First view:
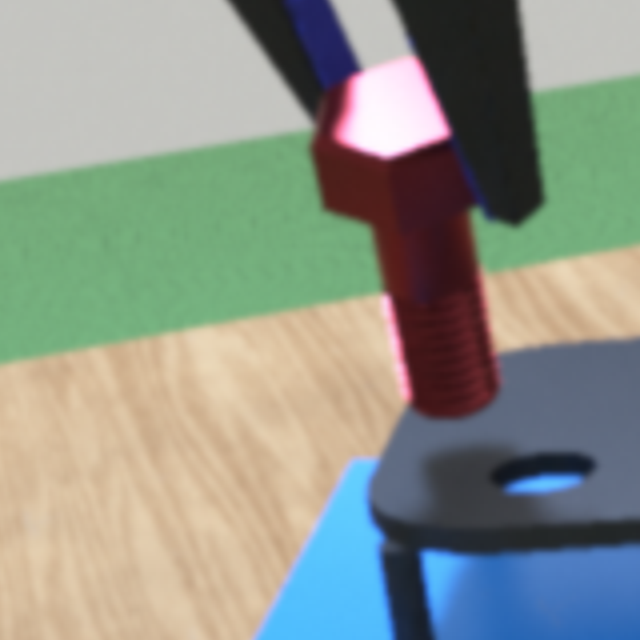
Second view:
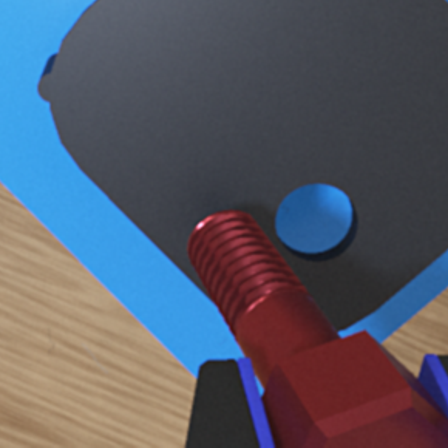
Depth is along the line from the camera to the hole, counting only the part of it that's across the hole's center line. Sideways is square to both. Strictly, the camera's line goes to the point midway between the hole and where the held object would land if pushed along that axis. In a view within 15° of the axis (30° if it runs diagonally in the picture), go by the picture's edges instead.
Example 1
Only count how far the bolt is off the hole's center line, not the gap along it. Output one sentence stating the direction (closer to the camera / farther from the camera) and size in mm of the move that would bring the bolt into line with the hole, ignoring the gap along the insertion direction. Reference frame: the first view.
Move it 12.6 mm closer to the camera.

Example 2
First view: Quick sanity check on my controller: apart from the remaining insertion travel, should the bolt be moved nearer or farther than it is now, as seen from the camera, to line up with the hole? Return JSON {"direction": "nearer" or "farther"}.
{"direction": "nearer"}

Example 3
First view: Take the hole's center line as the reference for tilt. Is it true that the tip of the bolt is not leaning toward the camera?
Yes

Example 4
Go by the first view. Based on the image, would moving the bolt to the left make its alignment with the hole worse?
Yes

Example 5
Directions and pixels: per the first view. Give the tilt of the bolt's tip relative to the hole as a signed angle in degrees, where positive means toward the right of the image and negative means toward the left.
+2°
